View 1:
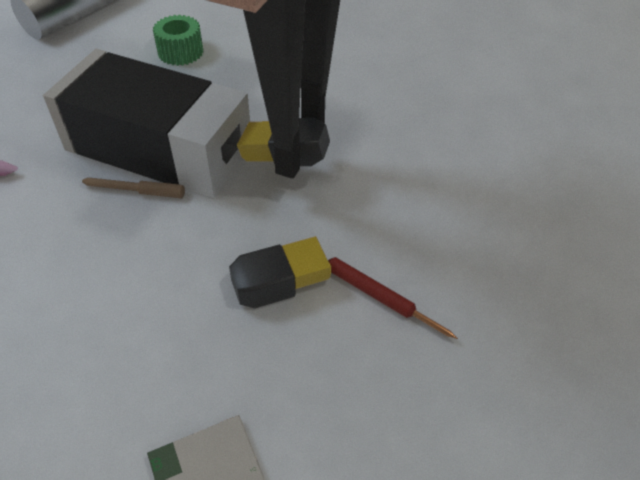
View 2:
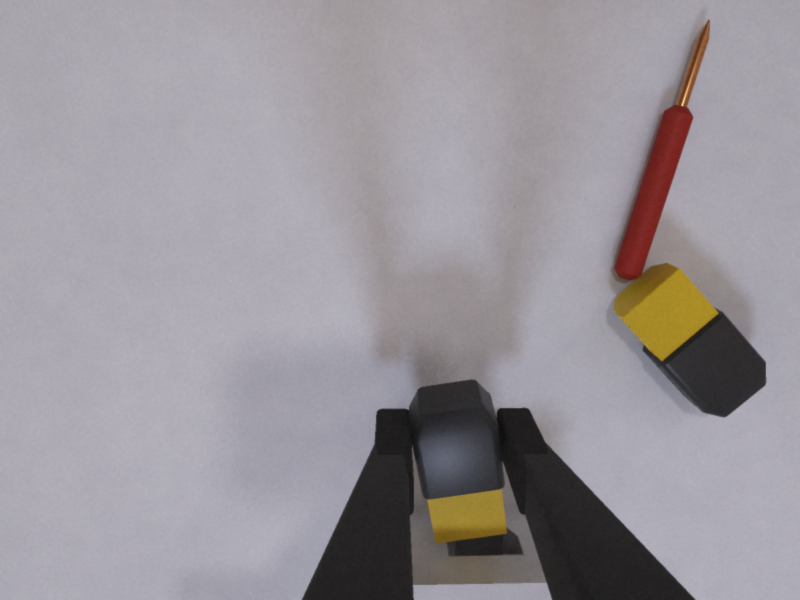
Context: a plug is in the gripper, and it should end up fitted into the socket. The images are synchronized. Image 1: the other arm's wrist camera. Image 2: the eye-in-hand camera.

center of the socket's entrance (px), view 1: (231,145)
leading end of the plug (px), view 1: (246,143)
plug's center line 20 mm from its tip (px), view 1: (282,142)
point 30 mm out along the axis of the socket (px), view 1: (284,161)
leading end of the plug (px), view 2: (468,520)
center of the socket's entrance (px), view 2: (482,539)
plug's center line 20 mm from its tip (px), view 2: (459,465)
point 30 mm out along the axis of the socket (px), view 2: (485,440)
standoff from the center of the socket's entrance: 6.4 mm
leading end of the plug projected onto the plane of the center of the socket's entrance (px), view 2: (468,540)
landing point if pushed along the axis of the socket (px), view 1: (235,140)
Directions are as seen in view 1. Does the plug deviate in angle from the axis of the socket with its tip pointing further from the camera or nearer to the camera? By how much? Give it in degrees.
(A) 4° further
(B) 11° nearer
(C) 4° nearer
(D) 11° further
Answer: A
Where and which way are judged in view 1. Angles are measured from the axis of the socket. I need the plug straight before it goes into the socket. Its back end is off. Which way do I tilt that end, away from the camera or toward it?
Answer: Away from the camera.
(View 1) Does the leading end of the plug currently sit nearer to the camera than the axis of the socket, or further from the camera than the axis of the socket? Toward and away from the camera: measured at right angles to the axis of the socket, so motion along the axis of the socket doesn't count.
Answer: further
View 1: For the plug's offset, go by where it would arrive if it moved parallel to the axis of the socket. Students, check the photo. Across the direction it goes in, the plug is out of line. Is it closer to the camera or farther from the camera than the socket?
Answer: Farther
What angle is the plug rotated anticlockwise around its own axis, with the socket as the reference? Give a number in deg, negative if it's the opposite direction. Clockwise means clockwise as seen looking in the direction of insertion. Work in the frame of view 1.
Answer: -1
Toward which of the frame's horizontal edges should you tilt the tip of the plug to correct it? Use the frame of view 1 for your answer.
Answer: Toward the top edge
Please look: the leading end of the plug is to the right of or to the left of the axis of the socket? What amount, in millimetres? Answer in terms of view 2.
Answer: 4.1 mm left
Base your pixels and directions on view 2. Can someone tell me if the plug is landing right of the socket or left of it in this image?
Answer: It's landing left of it.
